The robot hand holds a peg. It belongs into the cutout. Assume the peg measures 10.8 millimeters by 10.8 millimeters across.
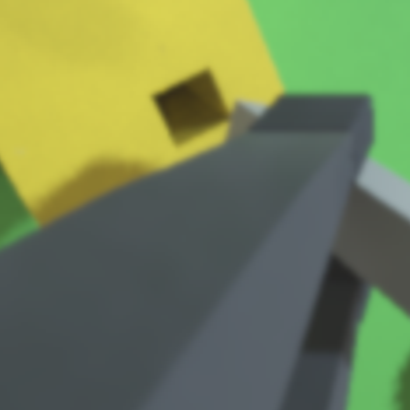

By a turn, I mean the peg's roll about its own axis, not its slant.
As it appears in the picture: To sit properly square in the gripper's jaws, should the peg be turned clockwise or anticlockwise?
Anticlockwise

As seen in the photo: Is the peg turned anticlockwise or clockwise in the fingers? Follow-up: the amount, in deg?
18.8° clockwise

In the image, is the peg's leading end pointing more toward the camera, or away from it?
Away

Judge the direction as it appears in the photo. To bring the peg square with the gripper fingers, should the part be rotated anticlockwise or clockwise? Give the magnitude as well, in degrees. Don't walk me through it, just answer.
18.8° anticlockwise

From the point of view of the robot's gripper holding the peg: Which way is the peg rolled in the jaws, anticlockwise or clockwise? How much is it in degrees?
18.8° clockwise
